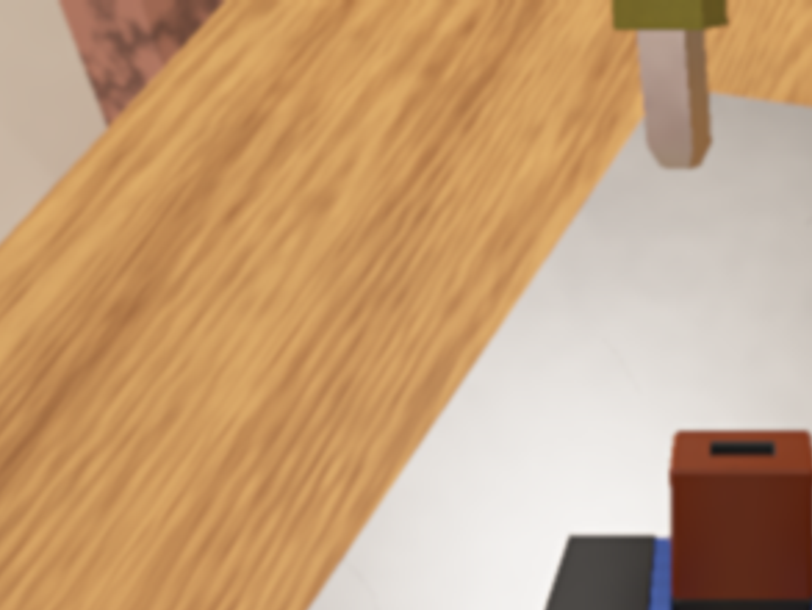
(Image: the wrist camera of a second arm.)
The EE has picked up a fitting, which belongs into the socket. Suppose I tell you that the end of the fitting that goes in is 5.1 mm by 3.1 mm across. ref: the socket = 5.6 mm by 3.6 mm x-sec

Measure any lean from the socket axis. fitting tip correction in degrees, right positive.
-3
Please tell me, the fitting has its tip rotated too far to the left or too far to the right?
Too far to the right.
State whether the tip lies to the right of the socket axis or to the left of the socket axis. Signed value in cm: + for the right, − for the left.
-0.54
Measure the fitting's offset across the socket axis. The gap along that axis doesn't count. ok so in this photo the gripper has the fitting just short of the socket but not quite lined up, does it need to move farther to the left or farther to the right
farther to the right
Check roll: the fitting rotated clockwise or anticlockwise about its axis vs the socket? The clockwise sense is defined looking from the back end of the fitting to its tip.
clockwise
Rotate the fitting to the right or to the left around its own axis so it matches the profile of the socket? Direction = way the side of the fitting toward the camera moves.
right
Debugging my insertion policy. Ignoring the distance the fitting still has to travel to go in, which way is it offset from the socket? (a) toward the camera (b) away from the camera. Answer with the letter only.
b
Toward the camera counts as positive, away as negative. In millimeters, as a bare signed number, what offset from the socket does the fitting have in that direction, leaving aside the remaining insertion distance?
-9.8
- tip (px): x=680, y=167
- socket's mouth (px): x=742, y=448
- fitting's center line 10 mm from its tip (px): x=672, y=48
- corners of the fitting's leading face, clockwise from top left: x=661, y=168, x=673, y=164, x=700, y=166, x=688, y=169
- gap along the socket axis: 2.35 cm
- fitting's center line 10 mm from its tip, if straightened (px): x=678, y=48
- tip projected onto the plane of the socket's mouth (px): x=685, y=415
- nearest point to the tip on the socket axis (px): x=742, y=186
